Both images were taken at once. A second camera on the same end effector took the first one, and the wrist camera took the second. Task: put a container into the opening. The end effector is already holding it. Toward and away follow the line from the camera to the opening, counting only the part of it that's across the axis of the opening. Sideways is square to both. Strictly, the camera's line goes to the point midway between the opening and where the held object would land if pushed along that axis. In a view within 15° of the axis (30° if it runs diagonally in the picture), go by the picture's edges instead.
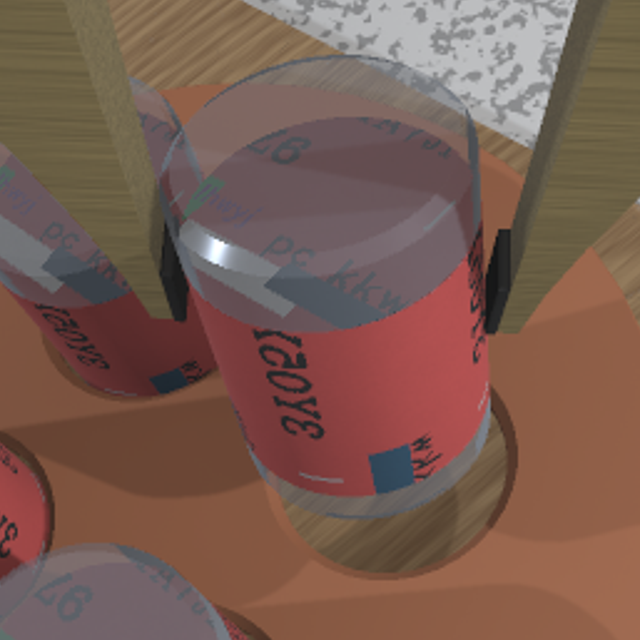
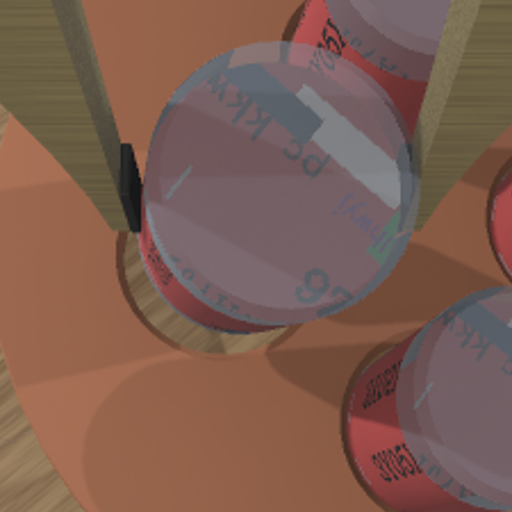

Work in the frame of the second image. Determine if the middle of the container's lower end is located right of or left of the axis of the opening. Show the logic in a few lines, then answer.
Bottom at (237, 235), opening at (221, 258)
Gap along the axis ≈ 15.8 mm
Pushed straight in, it lands at (227, 259)
Its miss has a component of 6.0 px right
Scale that way ≈ 4.31 px/mm
Offset = 6.0 / 4.31 = 1.4 mm
So: Right
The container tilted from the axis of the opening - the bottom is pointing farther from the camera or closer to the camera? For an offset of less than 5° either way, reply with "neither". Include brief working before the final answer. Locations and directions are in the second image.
Bottom at (237, 235)
50 mm back along its center line: (277, 192)
If it were straight, that would be at (283, 127)
The difference has a component of 57.6 px closer to the camera
At about 5.63 px/mm, that's 57.6 / 5.63 = 10.2 mm
Its back end leans asin(10.2 / 50) = 12° that way, so its bottom points farther from the camera
So: Farther
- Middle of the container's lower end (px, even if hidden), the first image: (368, 423)
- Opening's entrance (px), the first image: (388, 458)
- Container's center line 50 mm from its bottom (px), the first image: (324, 204)
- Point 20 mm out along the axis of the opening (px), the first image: (373, 412)
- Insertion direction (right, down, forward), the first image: [0.18, 0.33, 0.93]
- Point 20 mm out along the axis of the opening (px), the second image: (233, 228)
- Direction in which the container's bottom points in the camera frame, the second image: [-0.16, -0.04, 0.99]
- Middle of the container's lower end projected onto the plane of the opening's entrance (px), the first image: (380, 458)
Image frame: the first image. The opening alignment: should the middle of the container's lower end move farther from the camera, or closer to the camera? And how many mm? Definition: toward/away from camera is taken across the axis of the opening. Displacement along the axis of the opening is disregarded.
Closer, 0.5 mm
